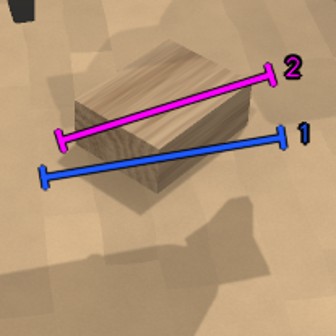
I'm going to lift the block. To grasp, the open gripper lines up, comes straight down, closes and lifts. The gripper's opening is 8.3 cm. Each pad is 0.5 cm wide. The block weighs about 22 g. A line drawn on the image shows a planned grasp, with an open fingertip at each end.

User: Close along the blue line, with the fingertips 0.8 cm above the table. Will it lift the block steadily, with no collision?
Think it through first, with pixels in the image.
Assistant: Open fingertips: [43, 177] and [282, 137]
Way in: clear.
The fingers overlap it by 1.1 cm from their tips.
They meet a corner or a slope.
That's too steep for friction to hold.
Answer: No
